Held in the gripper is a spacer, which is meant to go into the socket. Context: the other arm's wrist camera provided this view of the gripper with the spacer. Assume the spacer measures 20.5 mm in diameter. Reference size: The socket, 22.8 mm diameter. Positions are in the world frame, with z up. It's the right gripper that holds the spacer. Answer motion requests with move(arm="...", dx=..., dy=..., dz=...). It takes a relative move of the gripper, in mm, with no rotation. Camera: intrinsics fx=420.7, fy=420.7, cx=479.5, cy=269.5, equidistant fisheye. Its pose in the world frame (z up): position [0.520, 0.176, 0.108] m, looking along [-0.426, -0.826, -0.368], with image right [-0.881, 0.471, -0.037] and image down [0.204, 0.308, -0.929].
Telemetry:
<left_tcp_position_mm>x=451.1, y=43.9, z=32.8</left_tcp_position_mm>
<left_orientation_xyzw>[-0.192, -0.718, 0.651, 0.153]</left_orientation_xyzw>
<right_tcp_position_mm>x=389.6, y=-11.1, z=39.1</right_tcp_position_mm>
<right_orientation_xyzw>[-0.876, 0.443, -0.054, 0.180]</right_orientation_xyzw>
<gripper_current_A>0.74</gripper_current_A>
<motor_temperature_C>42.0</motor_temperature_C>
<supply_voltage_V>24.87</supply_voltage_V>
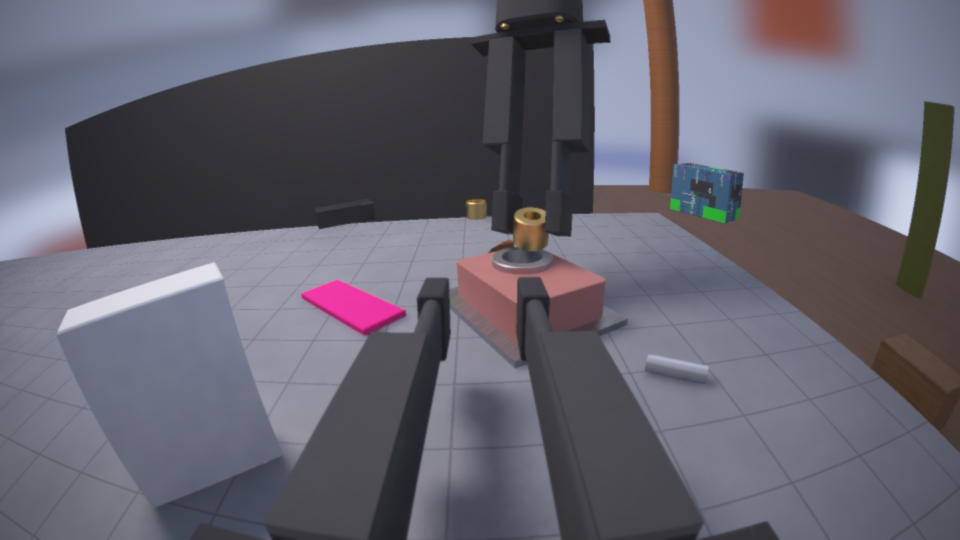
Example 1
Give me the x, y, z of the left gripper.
x=451.1, y=43.9, z=32.8

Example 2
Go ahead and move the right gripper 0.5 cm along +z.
move(arm="right", dx=0.0, dy=0.0, dz=5.0)
